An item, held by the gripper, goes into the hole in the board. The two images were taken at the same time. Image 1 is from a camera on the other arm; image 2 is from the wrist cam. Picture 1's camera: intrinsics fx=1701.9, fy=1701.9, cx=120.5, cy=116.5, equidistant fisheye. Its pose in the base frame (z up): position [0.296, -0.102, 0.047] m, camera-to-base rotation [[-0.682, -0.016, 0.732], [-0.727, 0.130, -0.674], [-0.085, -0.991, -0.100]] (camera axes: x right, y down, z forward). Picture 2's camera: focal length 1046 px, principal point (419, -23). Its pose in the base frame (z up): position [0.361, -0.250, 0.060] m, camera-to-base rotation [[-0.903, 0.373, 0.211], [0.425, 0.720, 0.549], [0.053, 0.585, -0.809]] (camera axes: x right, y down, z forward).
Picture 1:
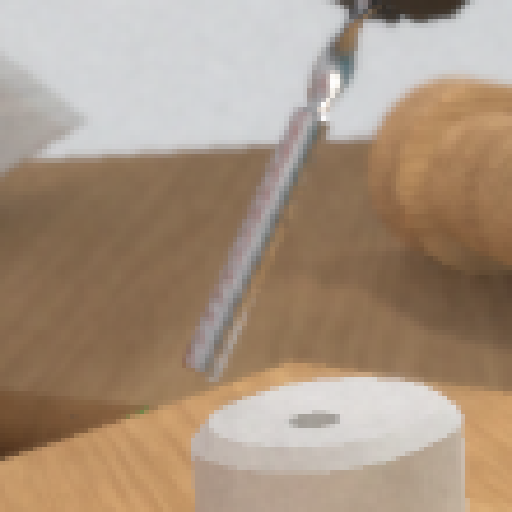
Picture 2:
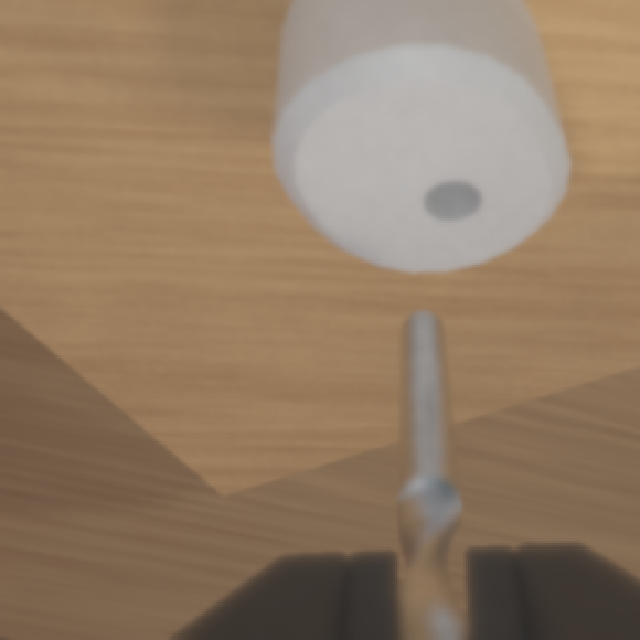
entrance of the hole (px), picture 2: (452, 201)

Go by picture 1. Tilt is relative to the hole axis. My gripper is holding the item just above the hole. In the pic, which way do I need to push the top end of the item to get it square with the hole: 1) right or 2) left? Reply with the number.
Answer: 2

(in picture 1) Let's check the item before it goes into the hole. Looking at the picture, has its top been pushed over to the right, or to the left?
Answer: Right
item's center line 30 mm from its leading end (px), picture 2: (434, 621)
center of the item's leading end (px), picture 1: (198, 374)
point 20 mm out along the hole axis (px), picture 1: (296, 163)
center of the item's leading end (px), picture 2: (422, 331)

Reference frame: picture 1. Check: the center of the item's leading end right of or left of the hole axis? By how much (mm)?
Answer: left, 8.6 mm

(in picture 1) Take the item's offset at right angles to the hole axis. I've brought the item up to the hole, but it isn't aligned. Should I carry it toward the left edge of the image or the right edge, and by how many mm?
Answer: The right edge, 8.6 mm
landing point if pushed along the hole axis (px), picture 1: (202, 431)
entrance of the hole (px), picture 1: (313, 420)
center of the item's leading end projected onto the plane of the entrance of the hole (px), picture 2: (419, 278)

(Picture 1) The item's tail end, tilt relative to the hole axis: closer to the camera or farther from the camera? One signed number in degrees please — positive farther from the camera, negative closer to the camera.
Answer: 15

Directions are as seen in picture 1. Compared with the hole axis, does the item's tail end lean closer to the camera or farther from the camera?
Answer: farther
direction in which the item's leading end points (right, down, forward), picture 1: [-0.41, 0.90, -0.10]

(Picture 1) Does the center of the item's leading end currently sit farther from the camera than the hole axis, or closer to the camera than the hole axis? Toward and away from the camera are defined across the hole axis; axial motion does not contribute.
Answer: closer

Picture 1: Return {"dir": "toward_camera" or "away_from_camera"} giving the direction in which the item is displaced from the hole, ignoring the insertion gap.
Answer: {"dir": "toward_camera"}
